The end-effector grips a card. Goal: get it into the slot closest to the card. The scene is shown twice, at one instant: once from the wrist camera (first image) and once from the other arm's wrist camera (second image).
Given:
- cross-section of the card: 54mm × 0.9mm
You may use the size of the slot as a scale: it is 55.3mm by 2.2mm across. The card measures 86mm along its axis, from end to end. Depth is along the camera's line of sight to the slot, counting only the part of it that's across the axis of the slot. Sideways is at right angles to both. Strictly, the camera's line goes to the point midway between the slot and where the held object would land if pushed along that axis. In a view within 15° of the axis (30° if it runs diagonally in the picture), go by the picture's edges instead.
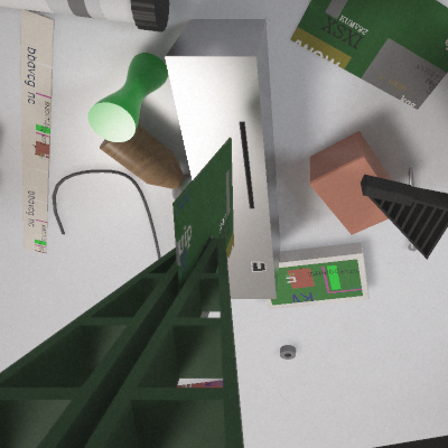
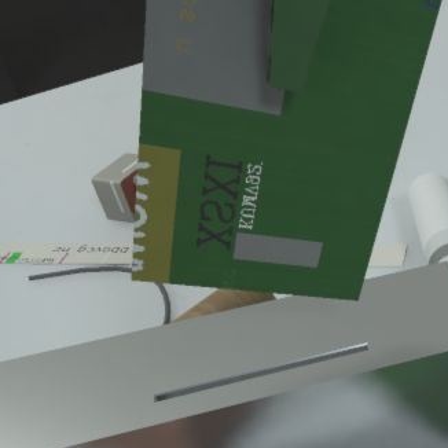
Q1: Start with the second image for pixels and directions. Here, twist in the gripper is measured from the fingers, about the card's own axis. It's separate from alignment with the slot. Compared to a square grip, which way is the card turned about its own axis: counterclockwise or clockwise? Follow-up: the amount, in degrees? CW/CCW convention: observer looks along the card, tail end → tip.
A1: 2.0 degrees clockwise
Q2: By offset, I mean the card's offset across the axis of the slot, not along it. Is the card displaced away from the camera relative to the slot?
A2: Yes
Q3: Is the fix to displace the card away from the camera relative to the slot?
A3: No
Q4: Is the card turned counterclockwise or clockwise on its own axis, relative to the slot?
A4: clockwise
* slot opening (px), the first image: (247, 168)
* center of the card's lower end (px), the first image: (231, 193)
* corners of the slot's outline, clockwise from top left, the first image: (239, 122), (244, 122), (254, 208), (250, 208)
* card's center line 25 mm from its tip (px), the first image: (221, 213)
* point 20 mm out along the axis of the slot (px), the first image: (242, 193)
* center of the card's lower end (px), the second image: (251, 290)
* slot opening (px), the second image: (264, 371)
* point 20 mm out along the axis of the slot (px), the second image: (246, 312)
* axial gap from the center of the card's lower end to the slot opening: 2.27 cm
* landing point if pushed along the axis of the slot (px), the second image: (271, 358)
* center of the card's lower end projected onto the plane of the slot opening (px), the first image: (238, 165)
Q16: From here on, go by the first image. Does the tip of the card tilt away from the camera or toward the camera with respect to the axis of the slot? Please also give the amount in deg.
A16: 20.3 degrees away
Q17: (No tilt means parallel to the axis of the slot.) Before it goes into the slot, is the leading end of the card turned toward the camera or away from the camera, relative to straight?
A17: away
